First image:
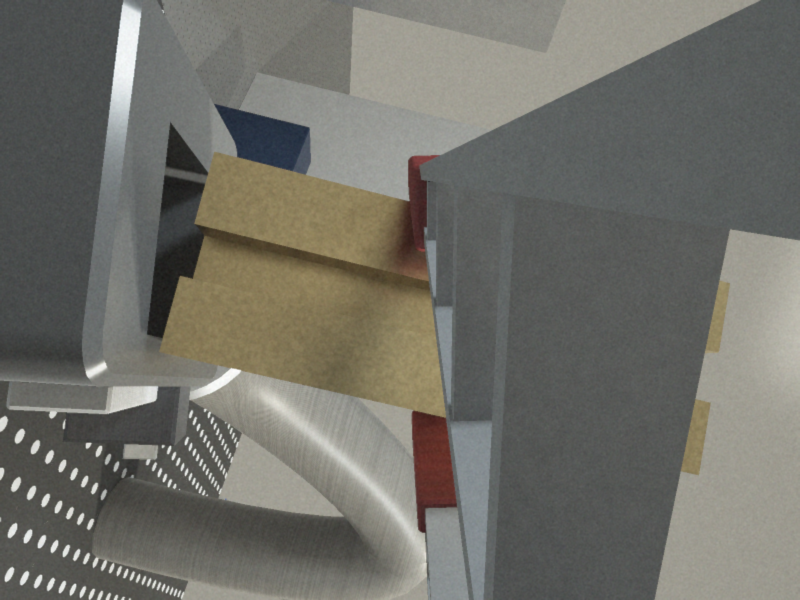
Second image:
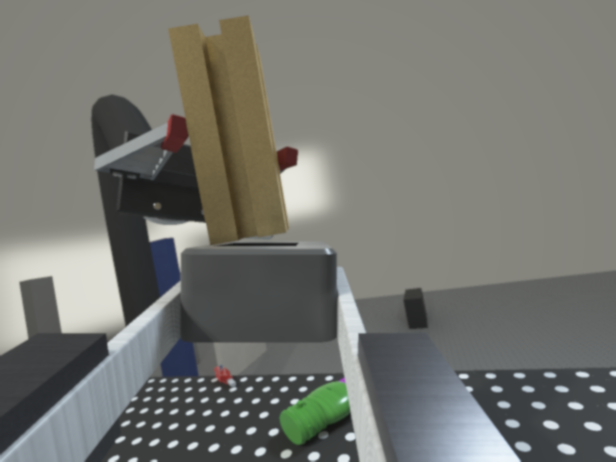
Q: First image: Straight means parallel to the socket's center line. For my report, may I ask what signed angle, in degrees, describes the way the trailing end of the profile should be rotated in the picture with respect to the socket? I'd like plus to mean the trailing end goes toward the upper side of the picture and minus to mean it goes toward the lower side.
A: +10°
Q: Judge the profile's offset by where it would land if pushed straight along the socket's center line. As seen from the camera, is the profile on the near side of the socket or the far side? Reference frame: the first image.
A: near
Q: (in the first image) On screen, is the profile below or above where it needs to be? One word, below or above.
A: below
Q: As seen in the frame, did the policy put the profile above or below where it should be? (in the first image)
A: Below
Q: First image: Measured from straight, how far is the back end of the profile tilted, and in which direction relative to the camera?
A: 3°, away from the camera
